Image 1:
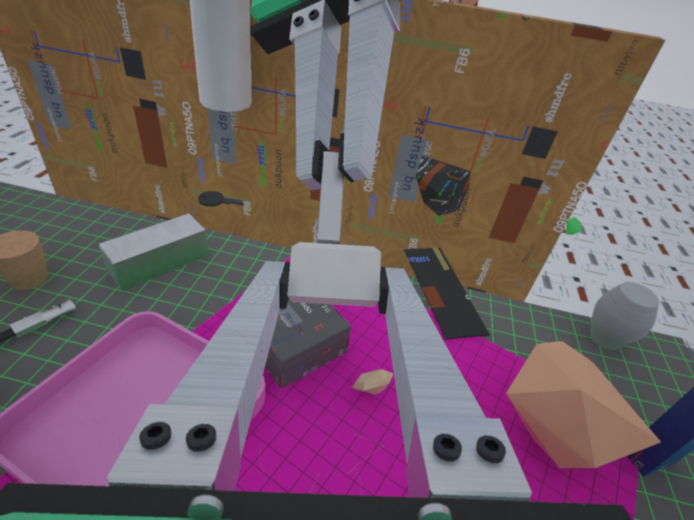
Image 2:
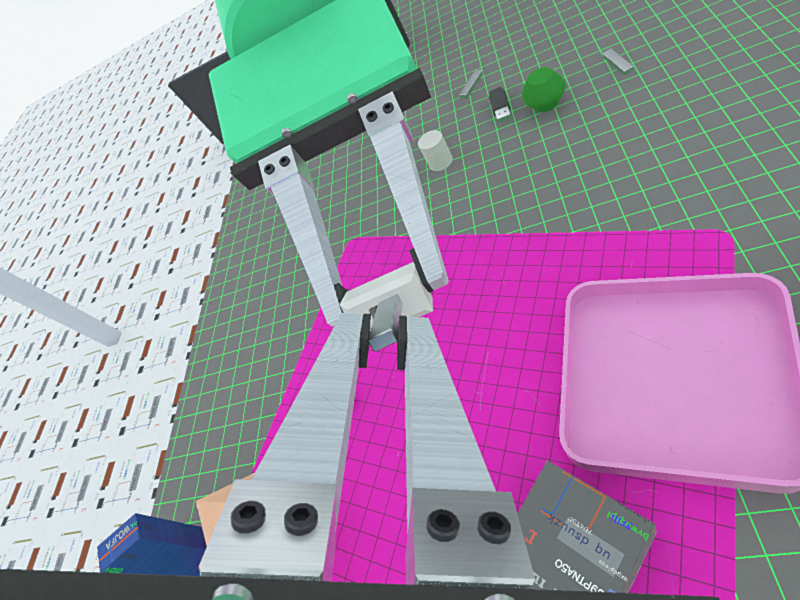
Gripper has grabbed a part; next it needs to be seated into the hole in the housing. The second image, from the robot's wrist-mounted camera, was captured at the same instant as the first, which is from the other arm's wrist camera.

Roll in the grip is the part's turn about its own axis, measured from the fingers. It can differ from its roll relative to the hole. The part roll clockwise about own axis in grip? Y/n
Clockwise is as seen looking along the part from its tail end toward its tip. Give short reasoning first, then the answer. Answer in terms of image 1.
Across its tip, its midline runs from (318, 242) to (338, 243)
Square in the fingers, that would run from (319, 243) to (337, 241)
So it's rolled about 31° counterclockwise
Answer: no
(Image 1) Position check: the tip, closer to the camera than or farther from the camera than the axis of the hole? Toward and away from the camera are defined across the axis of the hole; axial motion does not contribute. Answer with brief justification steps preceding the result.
Image 1: tip at (328, 242), hole at (340, 248)
Image 2: tip at (390, 303), hole at (382, 311)
Let g be the gap along the axis, d the offset away from image 1's camera, and s the offset to the right in image 1
s ≈ -4.5 mm
In image 1 it looks 2.0 mm out along the axis: 0.97 g - 0.25 d = 2.0
In image 2 it looks -3.5 mm out along the axis: 0.33 g + 0.71 d + 0.62 s = -3.5
Solving: g = 1.6 mm, d = -1.7 mm
Answer: closer
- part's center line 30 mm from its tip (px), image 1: (333, 167)
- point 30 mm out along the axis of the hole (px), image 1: (344, 173)
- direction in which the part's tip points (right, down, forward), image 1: [-0.05, 0.97, -0.26]
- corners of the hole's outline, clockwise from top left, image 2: (368, 309), (390, 299), (396, 312), (374, 322)
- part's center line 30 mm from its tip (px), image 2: (384, 333)
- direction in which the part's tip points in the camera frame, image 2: [0.04, -0.29, 0.96]
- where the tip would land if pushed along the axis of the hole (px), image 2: (391, 302)
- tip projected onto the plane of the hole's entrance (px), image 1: (328, 246)
